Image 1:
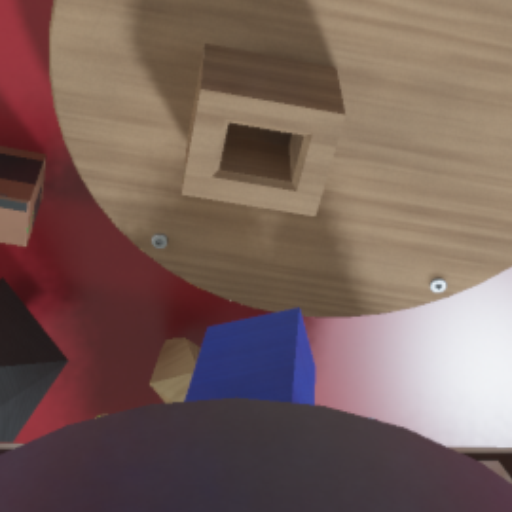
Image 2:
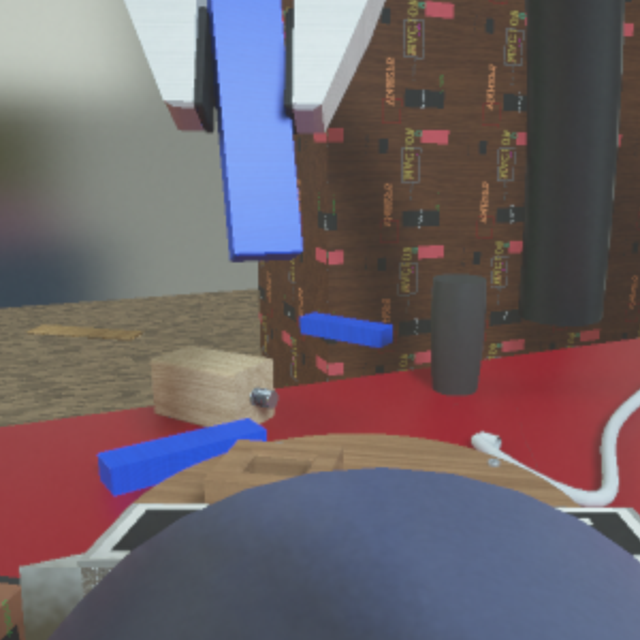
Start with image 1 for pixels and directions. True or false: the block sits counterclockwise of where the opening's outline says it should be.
True.
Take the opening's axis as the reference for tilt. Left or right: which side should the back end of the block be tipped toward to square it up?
Right
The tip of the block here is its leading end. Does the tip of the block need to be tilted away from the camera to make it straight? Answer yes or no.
no
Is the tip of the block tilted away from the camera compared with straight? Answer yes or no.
yes
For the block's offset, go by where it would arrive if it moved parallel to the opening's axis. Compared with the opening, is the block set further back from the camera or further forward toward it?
Further back
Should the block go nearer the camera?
Yes
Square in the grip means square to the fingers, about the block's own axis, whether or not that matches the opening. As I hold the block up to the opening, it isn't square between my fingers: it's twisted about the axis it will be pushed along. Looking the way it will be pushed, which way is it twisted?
Counterclockwise
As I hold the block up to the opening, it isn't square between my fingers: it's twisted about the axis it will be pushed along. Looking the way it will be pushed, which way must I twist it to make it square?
Clockwise
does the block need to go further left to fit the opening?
no
